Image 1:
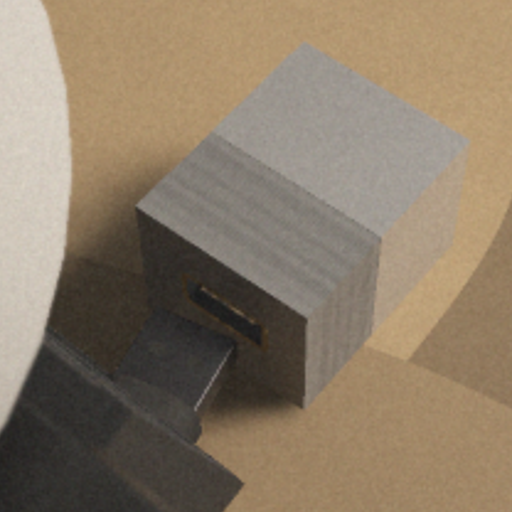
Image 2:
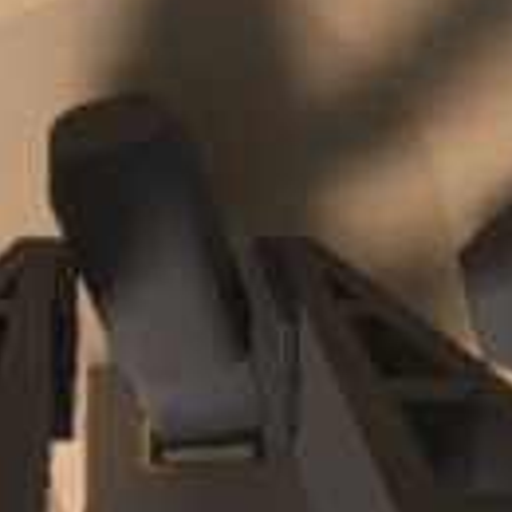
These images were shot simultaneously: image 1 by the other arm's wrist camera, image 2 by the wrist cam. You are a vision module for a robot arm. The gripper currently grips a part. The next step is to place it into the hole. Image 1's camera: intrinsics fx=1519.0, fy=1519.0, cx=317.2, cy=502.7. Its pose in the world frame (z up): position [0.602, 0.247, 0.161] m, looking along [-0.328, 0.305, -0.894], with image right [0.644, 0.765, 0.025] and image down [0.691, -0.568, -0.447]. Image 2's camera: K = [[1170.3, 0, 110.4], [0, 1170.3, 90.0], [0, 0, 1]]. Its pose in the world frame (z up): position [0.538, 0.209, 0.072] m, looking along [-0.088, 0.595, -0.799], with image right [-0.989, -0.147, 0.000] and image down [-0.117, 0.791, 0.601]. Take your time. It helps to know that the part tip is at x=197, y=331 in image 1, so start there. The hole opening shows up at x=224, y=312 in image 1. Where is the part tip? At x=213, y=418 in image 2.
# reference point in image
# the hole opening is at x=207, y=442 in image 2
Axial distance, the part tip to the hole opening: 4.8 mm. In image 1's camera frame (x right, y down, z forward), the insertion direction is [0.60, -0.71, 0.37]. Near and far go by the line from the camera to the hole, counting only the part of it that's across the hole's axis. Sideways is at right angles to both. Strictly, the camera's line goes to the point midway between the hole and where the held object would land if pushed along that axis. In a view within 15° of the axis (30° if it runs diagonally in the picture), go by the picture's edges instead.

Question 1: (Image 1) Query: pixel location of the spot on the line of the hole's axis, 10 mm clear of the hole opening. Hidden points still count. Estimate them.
x=176, y=363
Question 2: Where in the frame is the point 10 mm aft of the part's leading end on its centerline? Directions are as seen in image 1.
x=161, y=391
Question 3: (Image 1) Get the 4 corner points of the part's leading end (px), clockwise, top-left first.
x=155, y=304, x=238, y=339, x=238, y=358, x=158, y=323
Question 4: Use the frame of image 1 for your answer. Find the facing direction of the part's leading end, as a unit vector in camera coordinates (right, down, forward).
[0.43, -0.80, 0.41]
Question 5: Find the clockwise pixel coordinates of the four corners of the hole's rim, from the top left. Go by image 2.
x=148, y=425, x=263, y=420, x=268, y=460, x=150, y=465
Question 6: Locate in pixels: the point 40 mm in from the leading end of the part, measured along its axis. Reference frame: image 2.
x=110, y=135
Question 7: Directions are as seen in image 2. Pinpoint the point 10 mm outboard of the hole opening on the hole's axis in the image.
x=205, y=383
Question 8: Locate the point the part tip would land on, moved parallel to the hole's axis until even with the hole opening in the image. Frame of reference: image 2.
x=214, y=445
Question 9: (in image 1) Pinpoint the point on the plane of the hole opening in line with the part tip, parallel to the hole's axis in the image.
x=220, y=307
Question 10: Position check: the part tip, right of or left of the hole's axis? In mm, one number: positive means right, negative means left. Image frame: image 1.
-0.8
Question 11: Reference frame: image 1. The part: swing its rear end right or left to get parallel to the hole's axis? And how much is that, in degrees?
left, 11°
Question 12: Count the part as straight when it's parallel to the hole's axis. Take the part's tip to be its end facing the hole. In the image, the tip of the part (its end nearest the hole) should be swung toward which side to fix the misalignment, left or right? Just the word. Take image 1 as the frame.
right
